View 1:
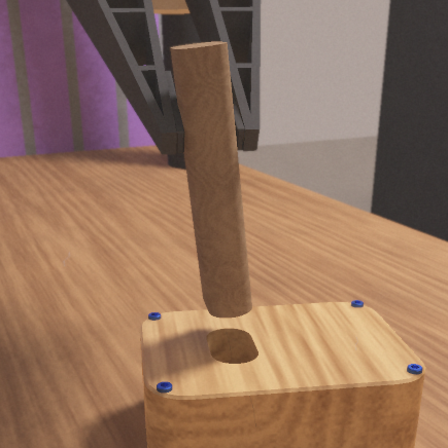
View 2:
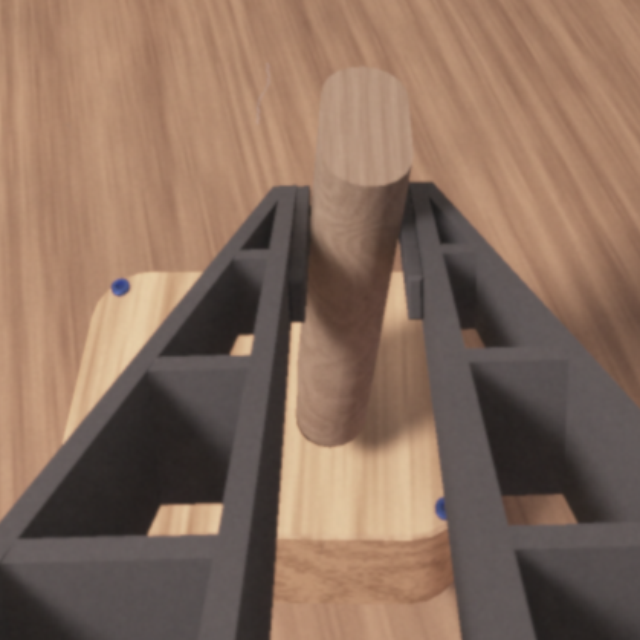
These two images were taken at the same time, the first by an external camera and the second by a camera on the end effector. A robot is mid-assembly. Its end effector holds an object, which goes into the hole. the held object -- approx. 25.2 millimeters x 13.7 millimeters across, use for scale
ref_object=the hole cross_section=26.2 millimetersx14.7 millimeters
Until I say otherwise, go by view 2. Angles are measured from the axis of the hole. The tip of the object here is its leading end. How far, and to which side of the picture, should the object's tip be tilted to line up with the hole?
6° to the right

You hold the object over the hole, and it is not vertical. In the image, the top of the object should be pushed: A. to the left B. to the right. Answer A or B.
A

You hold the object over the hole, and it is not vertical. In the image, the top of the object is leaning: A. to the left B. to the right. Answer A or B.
B

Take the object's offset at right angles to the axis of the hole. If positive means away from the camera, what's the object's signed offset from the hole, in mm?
-6.6 mm

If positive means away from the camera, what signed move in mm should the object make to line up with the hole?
+6.6 mm

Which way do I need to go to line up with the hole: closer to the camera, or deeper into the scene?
Deeper into the scene.

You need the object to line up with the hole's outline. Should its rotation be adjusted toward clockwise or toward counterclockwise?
It should be adjusted toward clockwise.

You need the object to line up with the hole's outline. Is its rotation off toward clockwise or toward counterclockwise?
It's off toward counterclockwise.
